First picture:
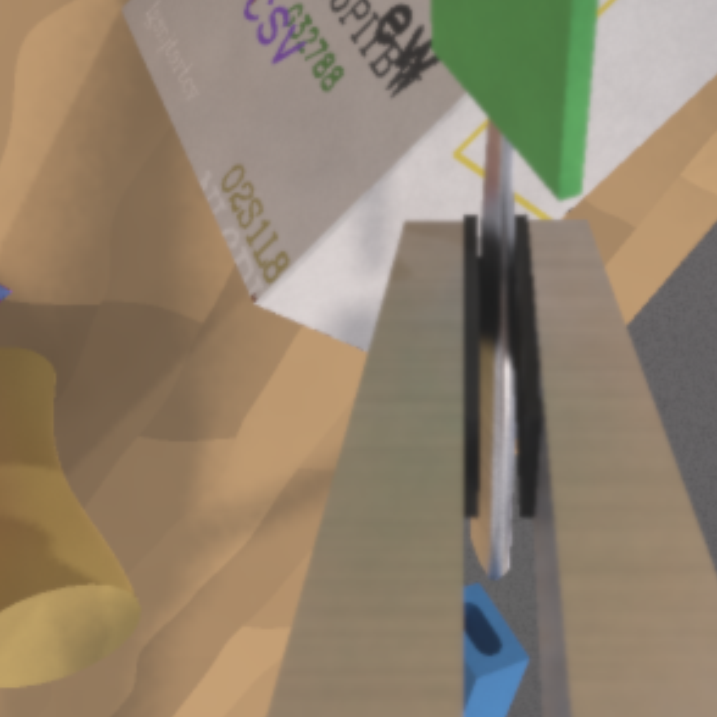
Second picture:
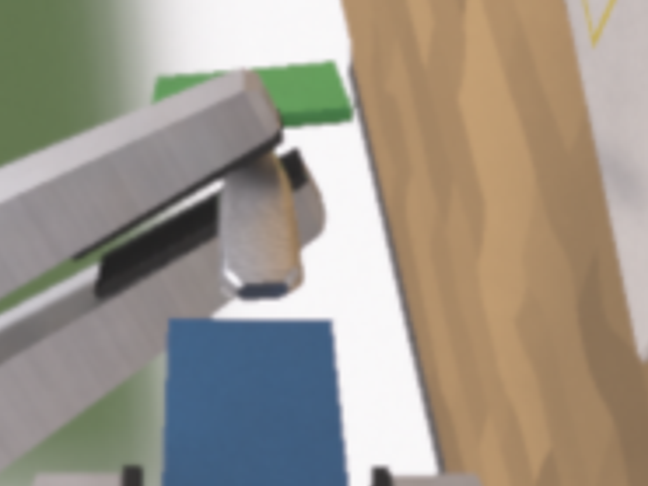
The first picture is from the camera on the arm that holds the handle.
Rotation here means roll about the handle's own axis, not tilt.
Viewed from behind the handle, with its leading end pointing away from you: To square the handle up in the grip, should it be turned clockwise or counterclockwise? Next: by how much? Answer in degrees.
24° clockwise
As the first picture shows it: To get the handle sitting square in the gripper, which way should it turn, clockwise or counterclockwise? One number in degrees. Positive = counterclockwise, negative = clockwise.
-24
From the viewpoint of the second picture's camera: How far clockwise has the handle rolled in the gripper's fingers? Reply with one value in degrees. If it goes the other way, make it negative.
24
